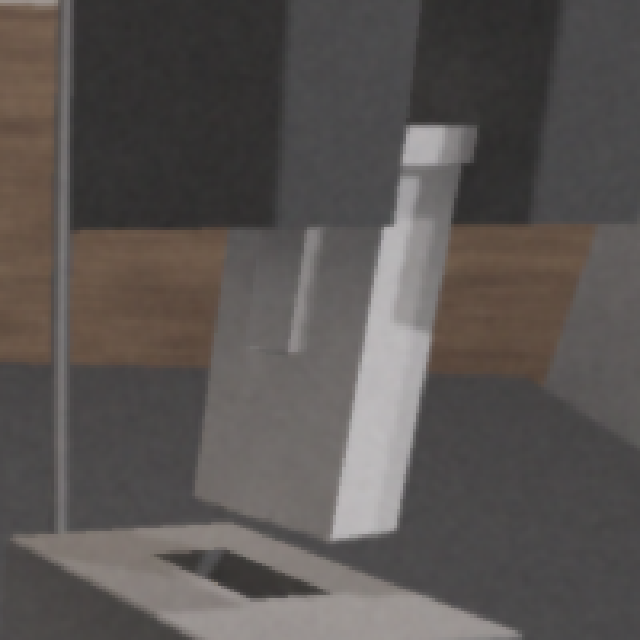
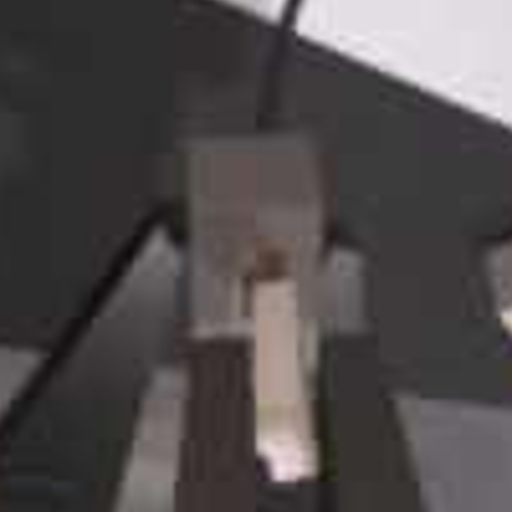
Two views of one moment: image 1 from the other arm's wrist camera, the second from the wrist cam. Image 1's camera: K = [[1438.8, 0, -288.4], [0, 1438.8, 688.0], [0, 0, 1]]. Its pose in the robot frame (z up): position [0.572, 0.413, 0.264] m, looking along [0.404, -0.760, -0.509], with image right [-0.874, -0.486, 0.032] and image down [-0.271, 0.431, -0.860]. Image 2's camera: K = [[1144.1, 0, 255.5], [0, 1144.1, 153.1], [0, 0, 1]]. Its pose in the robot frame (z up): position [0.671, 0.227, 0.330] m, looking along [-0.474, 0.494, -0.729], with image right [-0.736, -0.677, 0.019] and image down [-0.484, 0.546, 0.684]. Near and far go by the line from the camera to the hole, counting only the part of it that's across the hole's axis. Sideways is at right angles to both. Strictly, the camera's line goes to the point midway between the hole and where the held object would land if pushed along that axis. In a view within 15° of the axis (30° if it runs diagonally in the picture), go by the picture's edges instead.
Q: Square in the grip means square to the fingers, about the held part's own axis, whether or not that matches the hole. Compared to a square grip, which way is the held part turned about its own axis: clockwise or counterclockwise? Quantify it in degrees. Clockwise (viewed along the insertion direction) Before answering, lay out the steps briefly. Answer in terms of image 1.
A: Across its leading end, its midline runs from [223, 496] to [362, 539]
Square in the fingers, that would run from [238, 495] to [347, 540]
So it's rolled about 11° counterclockwise
=> 11° counterclockwise
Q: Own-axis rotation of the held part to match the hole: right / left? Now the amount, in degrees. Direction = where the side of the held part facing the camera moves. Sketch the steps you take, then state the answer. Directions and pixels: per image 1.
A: Across its leading end, its midline runs from [223, 496] to [362, 539]
Matched to the hole, that would run from [238, 495] to [347, 540]
So it's rolled about 11° right
=> 11° left
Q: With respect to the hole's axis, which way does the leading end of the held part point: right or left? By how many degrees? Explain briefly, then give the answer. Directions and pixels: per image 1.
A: Leading end at [289, 516]
10 mm back along its center line: [313, 363]
If it were straight, that would be at [309, 362]
The difference has a component of 3.9 px right
At about 16.94 px/mm, that's 3.9 / 16.94 = 0.2 mm
Its back end leans asin(0.2 / 10) = 1° that way, so its leading end points left
=> 1° left
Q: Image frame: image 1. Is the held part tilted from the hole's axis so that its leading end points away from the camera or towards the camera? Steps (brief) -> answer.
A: Leading end at [289, 516]
10 mm back along its center line: [313, 363]
If it were straight, that would be at [309, 362]
The difference has a component of 0.6 px towards the camera
At about 1.76 px/mm, that's 0.6 / 1.76 = 0.3 mm
Its back end leans asin(0.3 / 10) = 2° that way, so its leading end points away from the camera
=> away
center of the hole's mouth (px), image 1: [237, 572]
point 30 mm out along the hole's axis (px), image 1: [294, 93]
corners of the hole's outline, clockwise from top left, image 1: [150, 553], [225, 548], [334, 593], [251, 600]
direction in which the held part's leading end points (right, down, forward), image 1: [0.00, 0.93, 0.37]
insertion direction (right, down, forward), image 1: [0.01, 0.94, 0.33]
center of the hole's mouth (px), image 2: [263, 286]
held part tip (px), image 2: [280, 312]
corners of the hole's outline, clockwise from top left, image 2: [242, 252], [284, 251], [283, 319], [243, 319]
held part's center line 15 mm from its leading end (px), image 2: [285, 389]
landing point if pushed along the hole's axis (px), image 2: [278, 294]
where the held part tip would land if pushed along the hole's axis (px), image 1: [281, 576]
